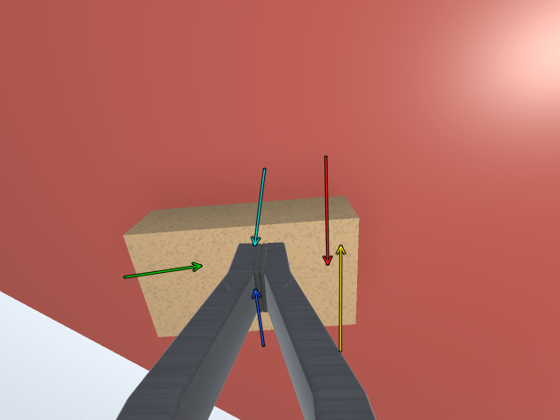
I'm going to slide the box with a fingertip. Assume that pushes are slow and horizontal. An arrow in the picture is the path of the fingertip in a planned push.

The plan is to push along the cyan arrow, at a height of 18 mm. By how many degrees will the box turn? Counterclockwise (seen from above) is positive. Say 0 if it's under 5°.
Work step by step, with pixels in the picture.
The push goes from (264, 169) to (254, 244).
In the picture, it goes mostly down.
The center of mass is at (252, 265).
The push's line passes through the center of mass.
Pushing down, through the center of mass, slides it with almost no turn.
Answer: 0
